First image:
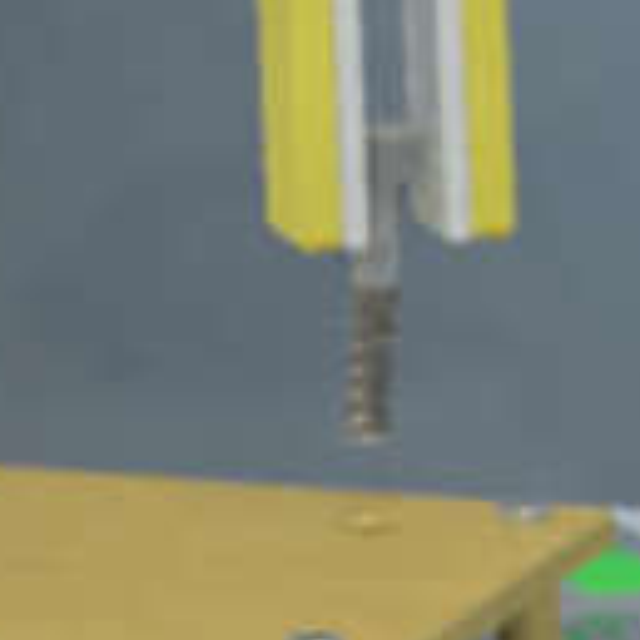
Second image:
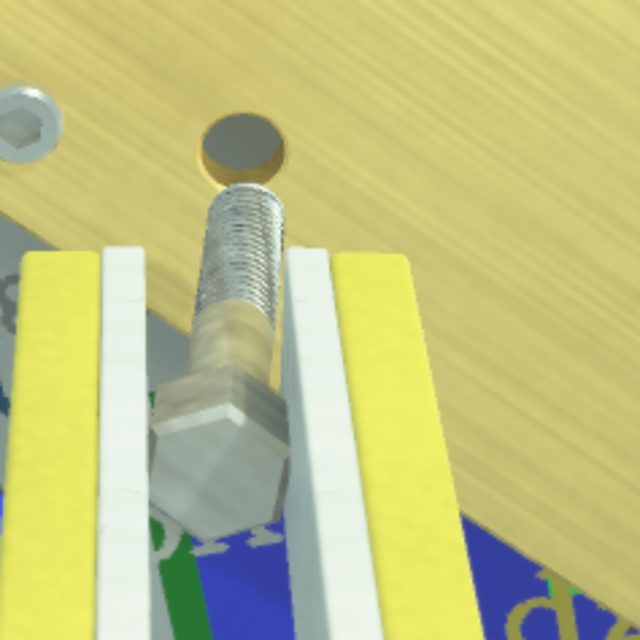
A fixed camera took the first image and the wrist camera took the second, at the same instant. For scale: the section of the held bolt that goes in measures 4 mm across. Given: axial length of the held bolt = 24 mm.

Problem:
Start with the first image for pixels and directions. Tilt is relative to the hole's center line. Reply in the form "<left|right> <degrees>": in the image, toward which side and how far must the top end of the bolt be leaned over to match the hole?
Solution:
left 5

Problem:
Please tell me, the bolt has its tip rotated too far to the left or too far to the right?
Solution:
Too far to the left.

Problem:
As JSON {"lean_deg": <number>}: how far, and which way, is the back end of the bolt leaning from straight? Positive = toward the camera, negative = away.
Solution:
{"lean_deg": -2}

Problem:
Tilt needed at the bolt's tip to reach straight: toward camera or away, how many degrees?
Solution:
Away, 2°
